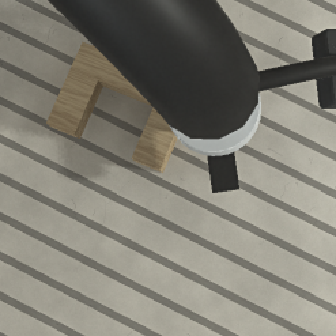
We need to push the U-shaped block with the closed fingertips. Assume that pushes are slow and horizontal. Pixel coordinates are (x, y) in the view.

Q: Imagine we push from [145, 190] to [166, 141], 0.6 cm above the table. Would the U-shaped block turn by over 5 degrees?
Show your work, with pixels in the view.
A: In the view, it goes mostly up.
The center of mass is at [125, 100].
The push's line passes right of the center of mass.
Pushing up, right of the center of mass, turns it counterclockwise.
Answer: Yes
